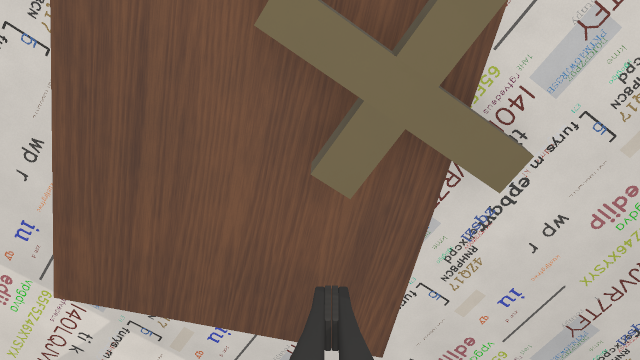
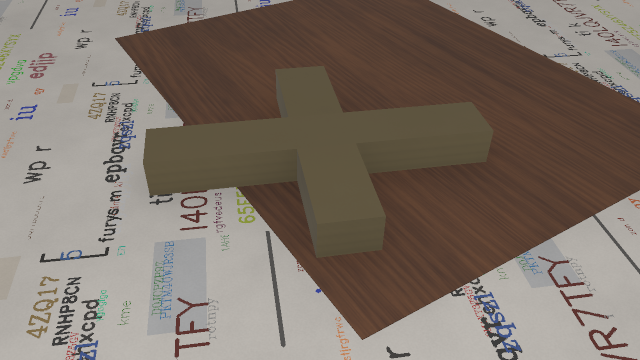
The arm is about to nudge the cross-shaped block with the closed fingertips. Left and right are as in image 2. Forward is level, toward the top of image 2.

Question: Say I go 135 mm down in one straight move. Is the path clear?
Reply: Yes
